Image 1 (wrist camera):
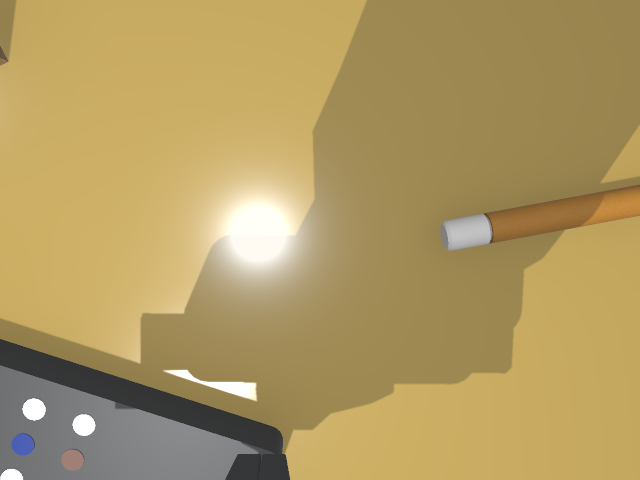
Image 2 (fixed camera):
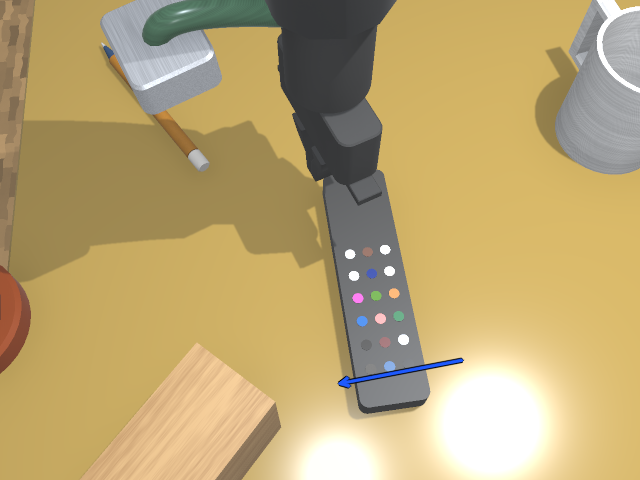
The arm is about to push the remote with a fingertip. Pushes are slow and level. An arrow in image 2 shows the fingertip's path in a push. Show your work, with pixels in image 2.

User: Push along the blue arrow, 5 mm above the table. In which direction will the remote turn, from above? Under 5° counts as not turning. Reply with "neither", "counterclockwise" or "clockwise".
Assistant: Center of mass: [371, 284]
Path: [461, 360] to [340, 383]
Looking along the push, its line passes 61 mm left of the center of mass.
Pushing on the left turns it clockwise.
Answer: clockwise
